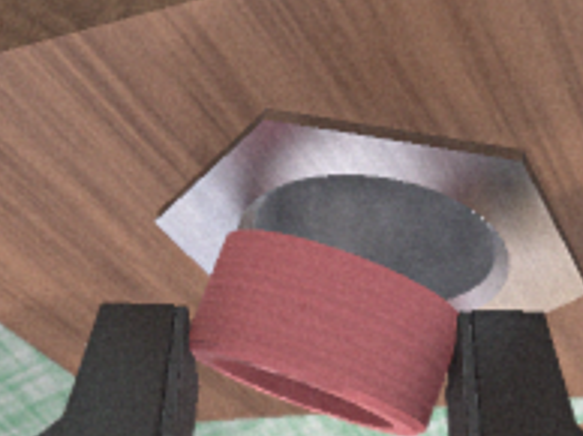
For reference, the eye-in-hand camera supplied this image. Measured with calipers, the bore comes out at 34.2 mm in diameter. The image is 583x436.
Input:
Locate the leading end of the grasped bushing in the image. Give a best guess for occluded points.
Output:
(343, 283)
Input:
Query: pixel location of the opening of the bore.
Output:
(372, 257)
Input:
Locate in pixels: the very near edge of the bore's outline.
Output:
(384, 187)
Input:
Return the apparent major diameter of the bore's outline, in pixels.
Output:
246
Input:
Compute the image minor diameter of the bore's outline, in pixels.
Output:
129
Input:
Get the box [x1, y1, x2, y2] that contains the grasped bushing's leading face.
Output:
[225, 229, 463, 331]
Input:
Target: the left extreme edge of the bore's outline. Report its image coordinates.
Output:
(251, 237)
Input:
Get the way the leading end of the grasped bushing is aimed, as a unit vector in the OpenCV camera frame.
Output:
[0.34, -0.92, 0.18]
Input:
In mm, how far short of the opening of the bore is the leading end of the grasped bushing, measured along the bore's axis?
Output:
6.4 mm
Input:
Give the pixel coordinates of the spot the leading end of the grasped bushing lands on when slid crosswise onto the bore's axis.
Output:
(366, 296)
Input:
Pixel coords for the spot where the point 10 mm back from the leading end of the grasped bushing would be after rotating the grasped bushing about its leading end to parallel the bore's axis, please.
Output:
(332, 349)
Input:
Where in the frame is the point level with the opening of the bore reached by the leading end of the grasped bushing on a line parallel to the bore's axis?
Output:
(350, 243)
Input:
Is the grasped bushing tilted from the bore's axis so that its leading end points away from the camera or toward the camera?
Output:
toward
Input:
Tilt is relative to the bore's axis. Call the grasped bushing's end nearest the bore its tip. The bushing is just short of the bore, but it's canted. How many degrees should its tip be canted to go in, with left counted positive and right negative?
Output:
+11°
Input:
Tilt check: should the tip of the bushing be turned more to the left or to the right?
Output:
left
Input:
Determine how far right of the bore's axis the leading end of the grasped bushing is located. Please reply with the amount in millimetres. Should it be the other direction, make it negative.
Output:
-3.3
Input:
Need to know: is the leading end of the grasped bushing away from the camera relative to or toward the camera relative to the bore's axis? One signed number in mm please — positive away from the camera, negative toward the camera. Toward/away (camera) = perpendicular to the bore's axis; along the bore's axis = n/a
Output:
-2.6
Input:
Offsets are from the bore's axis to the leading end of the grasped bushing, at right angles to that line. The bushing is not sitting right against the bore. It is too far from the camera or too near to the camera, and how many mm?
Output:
Too near to the camera, by 2.6 mm.
